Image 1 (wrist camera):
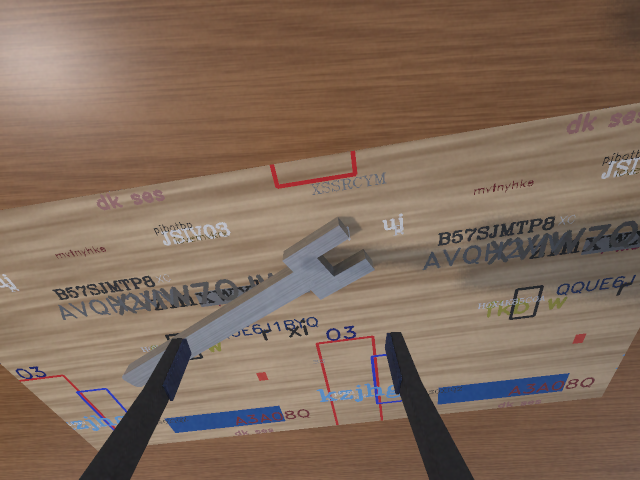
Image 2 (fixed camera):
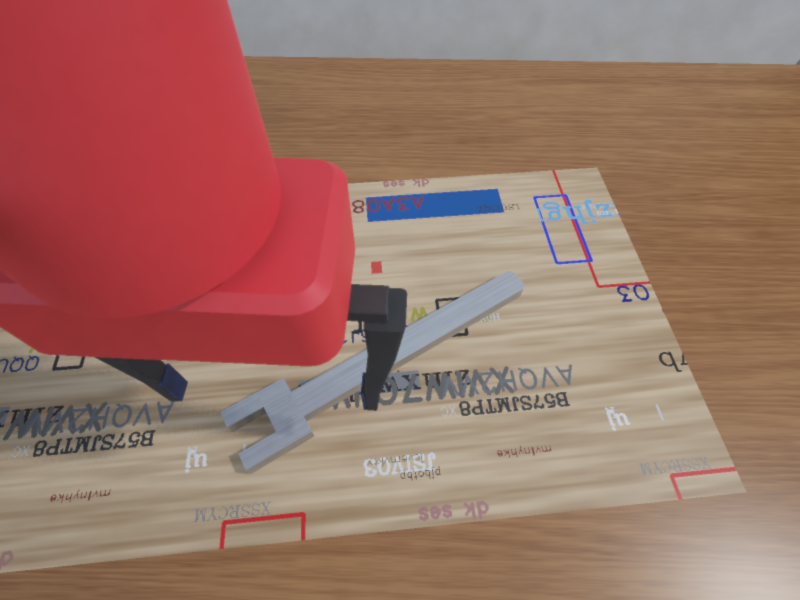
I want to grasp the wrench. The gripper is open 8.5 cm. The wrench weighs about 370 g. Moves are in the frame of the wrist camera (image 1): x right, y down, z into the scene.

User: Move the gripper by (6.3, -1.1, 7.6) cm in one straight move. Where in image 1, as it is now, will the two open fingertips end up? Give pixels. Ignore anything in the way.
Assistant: (329, 290) and (454, 287)

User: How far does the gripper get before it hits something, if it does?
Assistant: About 9.0 cm

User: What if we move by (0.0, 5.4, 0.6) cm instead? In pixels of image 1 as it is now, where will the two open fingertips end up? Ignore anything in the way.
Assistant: (194, 461) and (382, 455)

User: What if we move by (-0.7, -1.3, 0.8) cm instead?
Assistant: (181, 311) and (367, 306)

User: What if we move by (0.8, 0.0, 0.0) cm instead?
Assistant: (207, 345) and (403, 340)

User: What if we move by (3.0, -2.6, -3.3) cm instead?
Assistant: (239, 299) and (498, 292)
